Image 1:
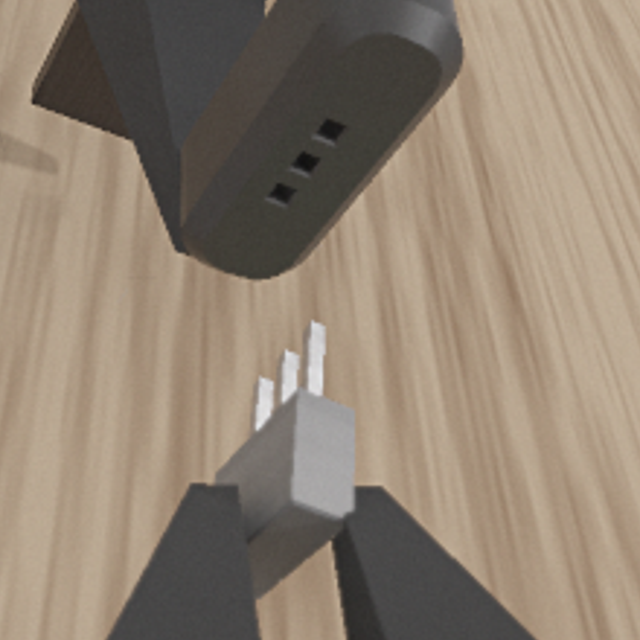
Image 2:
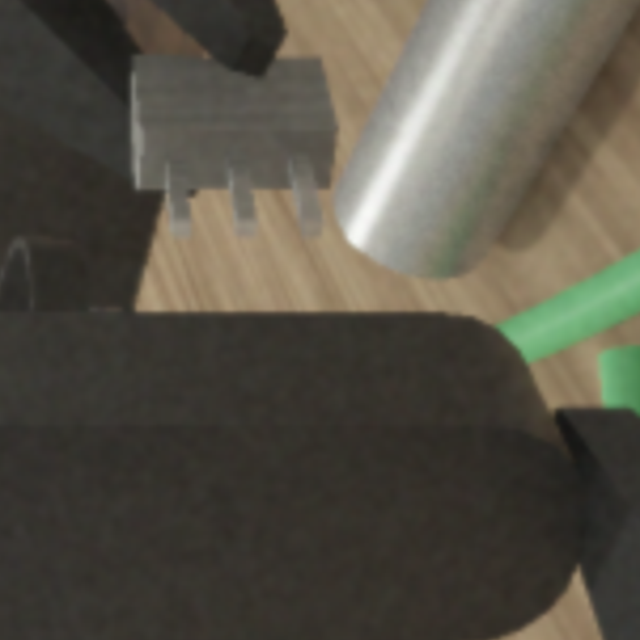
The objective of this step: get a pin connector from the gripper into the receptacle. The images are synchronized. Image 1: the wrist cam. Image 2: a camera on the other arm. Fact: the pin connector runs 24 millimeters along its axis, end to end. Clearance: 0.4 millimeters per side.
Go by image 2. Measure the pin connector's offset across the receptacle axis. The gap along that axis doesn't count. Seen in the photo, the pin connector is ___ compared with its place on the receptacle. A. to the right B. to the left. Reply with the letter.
A
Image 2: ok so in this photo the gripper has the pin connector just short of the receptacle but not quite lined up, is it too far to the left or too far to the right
too far to the right
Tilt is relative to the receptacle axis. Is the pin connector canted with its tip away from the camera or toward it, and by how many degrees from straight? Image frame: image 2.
Tip away from the camera, 6°
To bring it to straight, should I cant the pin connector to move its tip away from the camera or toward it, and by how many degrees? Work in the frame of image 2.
Tip toward the camera, 6°
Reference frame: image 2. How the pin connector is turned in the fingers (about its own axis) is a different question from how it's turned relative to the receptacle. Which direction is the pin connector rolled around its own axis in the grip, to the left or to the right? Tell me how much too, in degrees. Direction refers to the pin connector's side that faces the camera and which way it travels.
left, 25°
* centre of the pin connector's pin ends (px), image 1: (287, 356)
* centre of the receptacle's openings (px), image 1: (306, 164)
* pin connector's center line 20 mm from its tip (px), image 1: (277, 521)
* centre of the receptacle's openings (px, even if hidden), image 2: (197, 385)
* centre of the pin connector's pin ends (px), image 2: (247, 229)
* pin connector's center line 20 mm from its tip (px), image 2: (227, 105)
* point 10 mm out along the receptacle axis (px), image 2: (186, 313)
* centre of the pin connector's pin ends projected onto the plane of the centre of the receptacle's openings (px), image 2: (284, 381)
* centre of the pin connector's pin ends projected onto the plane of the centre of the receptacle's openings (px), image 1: (276, 198)
